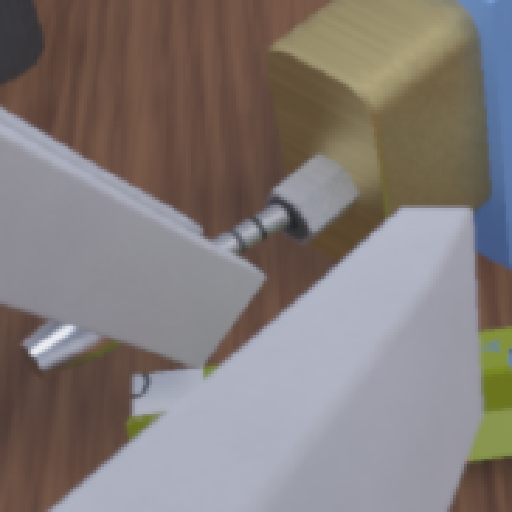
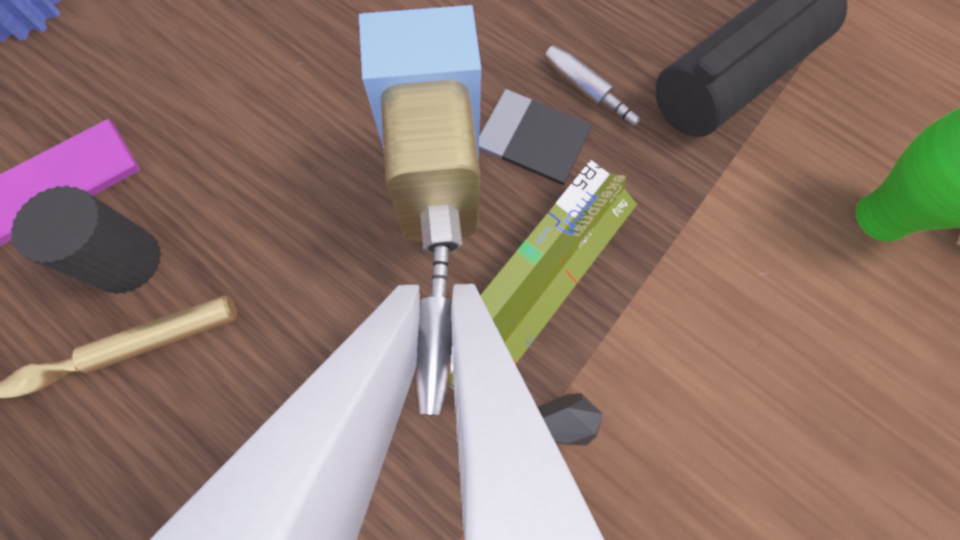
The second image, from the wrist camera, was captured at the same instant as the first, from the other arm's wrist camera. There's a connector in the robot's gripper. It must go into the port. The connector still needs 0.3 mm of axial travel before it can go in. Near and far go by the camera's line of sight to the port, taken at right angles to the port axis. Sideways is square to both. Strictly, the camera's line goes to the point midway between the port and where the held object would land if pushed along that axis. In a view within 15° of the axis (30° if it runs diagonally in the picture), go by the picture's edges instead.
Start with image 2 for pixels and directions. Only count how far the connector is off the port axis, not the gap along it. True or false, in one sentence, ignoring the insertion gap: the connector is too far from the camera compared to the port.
False, it is not too far from the camera.

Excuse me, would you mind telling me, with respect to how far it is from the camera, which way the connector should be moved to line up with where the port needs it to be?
Farther from the camera

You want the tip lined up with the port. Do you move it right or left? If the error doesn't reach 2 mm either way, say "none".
none

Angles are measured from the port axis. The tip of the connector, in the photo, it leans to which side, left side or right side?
right

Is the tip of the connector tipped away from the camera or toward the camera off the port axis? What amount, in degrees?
2 degrees away

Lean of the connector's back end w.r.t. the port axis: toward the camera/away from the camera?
toward

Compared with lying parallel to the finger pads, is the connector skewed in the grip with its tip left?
no

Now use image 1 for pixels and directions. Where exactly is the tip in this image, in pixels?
(284, 213)

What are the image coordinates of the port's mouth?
(288, 218)

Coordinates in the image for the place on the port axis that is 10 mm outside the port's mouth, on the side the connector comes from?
(237, 260)

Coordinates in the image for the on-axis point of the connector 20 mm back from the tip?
(162, 284)

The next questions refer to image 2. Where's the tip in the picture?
(441, 247)

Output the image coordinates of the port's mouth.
(442, 247)

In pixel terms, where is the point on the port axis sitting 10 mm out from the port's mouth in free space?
(446, 286)

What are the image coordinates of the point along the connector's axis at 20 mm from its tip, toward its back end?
(436, 327)

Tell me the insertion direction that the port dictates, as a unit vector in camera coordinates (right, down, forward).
[-0.12, -0.94, 0.31]

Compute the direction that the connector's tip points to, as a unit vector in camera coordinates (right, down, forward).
[0.04, -0.93, 0.36]

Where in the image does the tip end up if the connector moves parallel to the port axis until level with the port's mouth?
(441, 245)

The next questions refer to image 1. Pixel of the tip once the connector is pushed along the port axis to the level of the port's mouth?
(285, 211)

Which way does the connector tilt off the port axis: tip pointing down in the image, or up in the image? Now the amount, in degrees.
8 degrees down

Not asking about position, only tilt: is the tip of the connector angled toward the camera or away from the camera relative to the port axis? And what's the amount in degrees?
4 degrees toward

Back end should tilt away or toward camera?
toward
